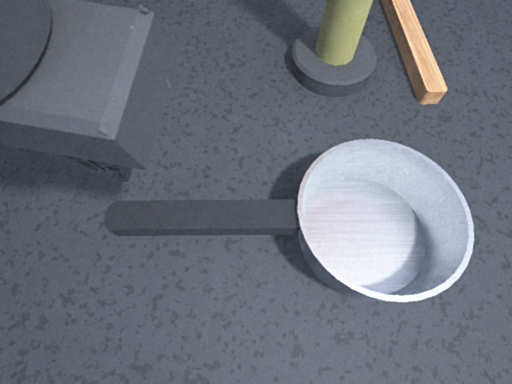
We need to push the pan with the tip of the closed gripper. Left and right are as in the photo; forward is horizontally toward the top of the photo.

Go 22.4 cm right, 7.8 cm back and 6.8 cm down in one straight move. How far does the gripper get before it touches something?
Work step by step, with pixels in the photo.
Path of the gripper's tip: (122, 168) to (421, 301)
Height above the table: 6.4 cm to -0.4 cm
After 6.1 cm, a finger hits the pan at (209, 217).
Answer: About 6.1 cm
